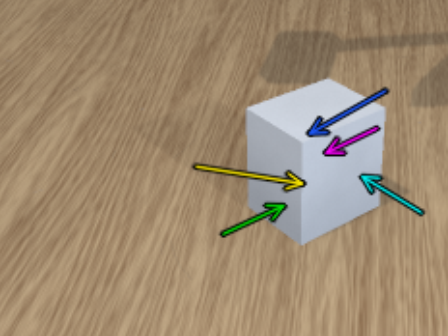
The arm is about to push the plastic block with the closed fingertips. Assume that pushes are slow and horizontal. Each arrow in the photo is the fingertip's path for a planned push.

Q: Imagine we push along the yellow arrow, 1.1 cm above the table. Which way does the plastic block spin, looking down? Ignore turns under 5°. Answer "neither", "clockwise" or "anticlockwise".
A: anticlockwise
